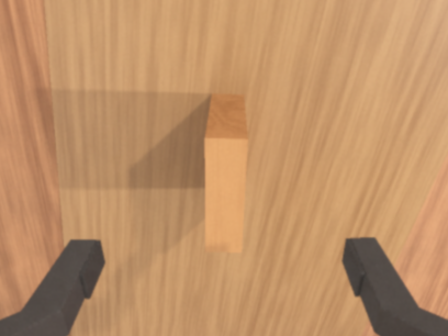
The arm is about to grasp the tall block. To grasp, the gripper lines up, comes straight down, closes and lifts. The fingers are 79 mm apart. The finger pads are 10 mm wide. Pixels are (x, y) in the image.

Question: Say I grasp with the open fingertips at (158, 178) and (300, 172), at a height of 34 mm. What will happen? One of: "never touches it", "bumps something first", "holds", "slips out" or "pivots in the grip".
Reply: holds
